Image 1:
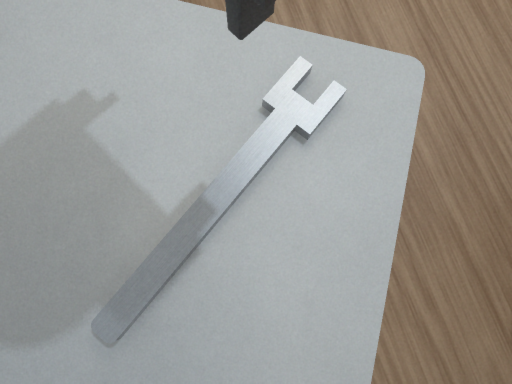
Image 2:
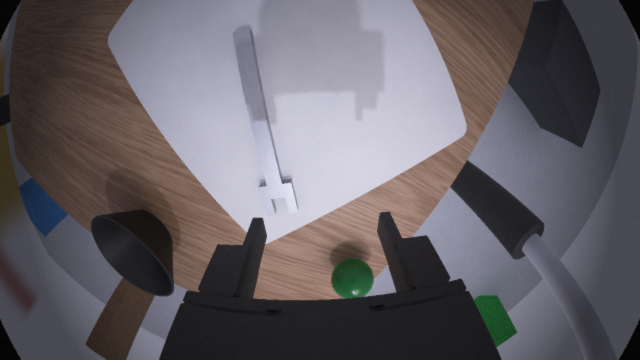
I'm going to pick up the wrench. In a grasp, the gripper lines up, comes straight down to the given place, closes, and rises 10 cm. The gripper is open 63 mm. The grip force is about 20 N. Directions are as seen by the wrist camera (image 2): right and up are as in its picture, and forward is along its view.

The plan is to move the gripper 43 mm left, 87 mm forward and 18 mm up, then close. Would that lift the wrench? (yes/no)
yes

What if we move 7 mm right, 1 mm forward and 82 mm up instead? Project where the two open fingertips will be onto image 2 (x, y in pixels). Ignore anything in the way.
[280, 84] and [384, 82]

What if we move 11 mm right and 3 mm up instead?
[285, 220] and [396, 214]

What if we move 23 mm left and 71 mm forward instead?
[260, 208] and [330, 206]

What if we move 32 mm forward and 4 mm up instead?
[276, 210] and [366, 206]
